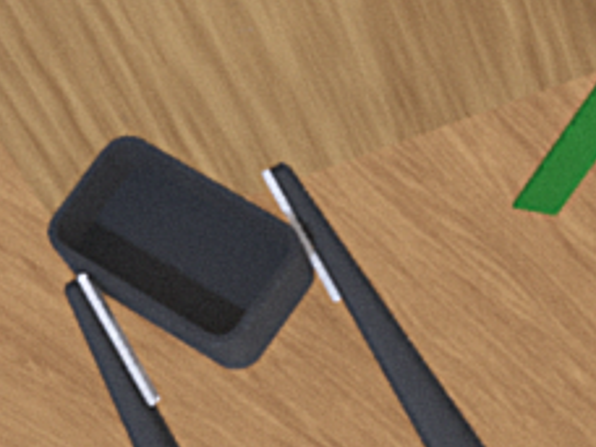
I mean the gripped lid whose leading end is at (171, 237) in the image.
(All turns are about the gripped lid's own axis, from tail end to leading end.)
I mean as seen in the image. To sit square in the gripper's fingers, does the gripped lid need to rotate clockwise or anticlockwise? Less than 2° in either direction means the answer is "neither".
clockwise
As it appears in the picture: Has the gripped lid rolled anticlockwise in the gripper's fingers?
yes
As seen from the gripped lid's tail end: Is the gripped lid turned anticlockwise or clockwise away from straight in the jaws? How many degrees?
29° clockwise
